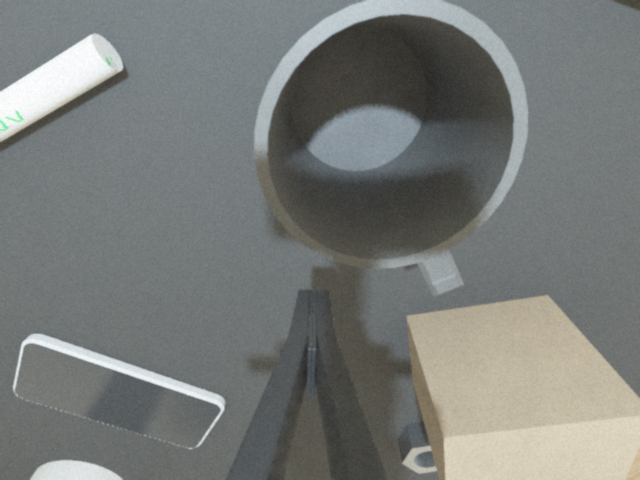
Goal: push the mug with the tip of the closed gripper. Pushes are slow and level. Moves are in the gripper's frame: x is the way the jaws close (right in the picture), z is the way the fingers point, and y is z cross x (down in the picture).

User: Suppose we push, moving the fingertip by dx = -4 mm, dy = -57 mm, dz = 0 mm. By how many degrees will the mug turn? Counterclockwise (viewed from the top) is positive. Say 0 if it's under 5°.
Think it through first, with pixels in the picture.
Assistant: The push goes from (312, 313) to (305, 179).
In the picture, it goes mostly up.
The center of mass is at (373, 134). Projected to the push's height, it's at (387, 159).
The push's line passes left of the center of mass.
Pushing up, left of the center of mass, turns it clockwise.
Answer: -32

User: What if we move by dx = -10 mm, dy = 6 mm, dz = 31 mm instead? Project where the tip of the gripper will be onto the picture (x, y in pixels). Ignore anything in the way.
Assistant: (293, 279)

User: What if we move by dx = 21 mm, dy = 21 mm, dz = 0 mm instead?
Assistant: (359, 350)
